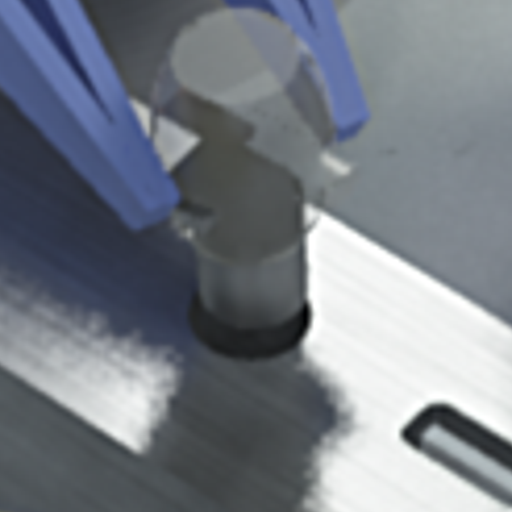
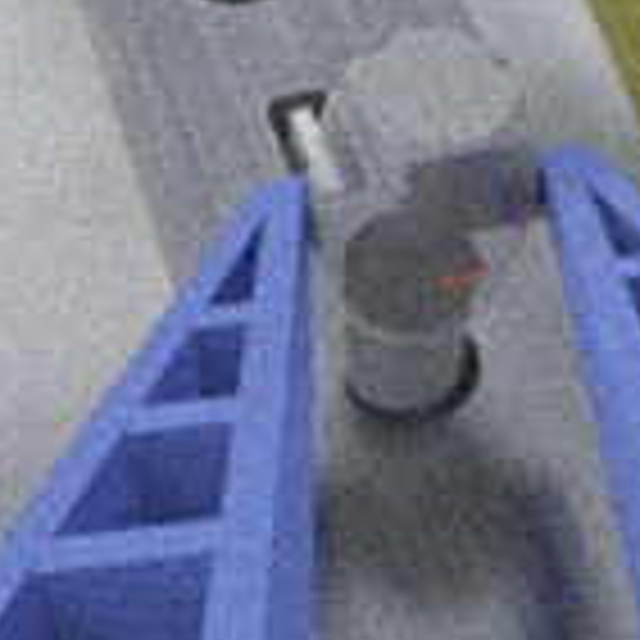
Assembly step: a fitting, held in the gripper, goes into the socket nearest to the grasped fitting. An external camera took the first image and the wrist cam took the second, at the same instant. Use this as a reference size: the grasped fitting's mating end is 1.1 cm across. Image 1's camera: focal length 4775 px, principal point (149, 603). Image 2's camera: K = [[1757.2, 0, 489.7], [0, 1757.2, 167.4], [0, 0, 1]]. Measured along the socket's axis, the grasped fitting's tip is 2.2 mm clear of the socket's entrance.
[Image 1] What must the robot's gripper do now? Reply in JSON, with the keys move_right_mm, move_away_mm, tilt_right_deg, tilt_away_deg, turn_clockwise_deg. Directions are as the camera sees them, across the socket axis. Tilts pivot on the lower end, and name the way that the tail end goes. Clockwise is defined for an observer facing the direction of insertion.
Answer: {"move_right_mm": -0.4, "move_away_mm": -1.5, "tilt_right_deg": 4, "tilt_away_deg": 3, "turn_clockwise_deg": 0}
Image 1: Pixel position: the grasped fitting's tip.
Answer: (255, 289)
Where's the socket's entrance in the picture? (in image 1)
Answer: (250, 314)
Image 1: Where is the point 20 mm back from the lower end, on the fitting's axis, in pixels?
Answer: (244, 153)
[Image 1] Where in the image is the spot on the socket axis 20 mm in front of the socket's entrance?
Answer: (254, 171)
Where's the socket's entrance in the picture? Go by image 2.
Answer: (410, 365)
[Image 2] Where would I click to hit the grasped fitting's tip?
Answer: (397, 360)
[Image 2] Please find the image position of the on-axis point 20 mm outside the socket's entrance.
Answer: (409, 217)
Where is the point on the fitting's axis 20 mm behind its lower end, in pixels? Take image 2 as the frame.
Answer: (418, 207)
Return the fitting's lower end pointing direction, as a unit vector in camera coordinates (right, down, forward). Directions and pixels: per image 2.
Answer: [-0.12, 0.68, 0.72]
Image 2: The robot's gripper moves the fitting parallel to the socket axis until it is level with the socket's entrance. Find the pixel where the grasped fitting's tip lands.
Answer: (398, 374)
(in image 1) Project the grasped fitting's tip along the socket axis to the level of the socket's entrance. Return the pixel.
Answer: (255, 304)
